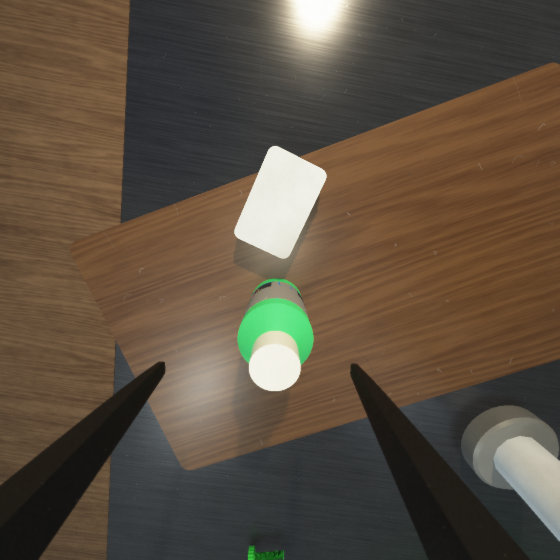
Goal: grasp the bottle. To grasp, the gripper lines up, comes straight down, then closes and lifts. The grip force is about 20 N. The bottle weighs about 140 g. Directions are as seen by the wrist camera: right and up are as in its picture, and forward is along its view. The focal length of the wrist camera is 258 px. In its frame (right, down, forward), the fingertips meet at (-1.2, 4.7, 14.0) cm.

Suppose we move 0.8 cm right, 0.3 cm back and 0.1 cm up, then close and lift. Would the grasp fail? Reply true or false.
true

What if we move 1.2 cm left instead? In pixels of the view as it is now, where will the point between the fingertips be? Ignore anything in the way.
(235, 367)

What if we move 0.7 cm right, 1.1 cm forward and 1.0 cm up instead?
(272, 343)

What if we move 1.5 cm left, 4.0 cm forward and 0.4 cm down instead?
(241, 354)

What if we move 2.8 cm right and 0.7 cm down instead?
(309, 381)
